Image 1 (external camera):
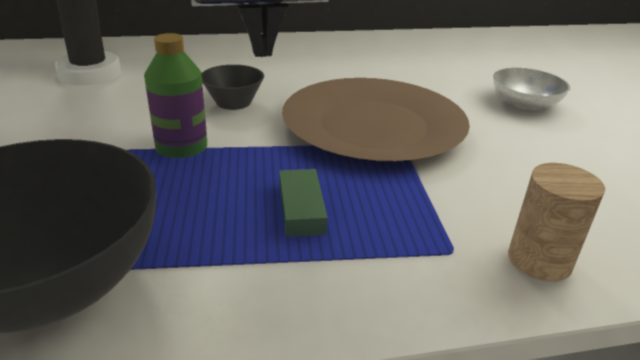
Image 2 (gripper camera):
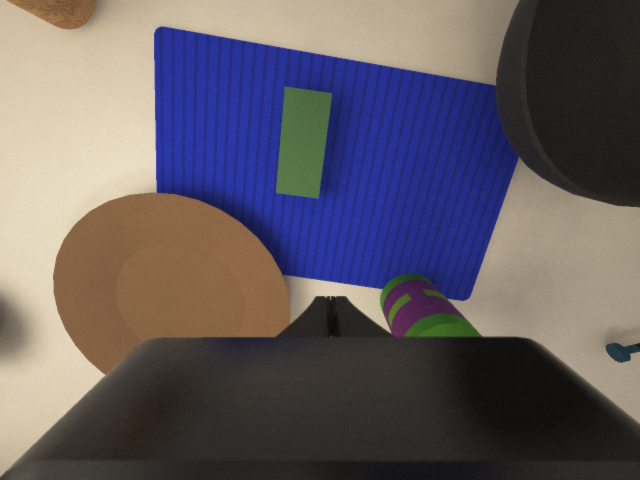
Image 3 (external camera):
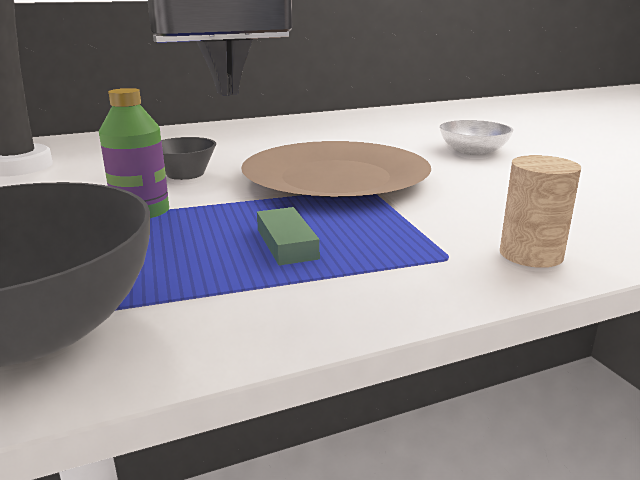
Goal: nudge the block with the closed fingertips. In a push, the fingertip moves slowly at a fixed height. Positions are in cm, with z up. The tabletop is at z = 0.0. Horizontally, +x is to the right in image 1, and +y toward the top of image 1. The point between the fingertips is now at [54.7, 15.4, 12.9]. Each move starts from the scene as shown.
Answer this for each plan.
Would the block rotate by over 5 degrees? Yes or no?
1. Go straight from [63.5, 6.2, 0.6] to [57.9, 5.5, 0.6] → Yes
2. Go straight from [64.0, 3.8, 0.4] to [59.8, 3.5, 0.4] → Yes
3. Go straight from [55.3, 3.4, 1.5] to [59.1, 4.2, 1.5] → Yes
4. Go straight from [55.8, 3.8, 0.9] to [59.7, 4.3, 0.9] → Yes
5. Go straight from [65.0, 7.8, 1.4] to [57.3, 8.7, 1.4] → Yes
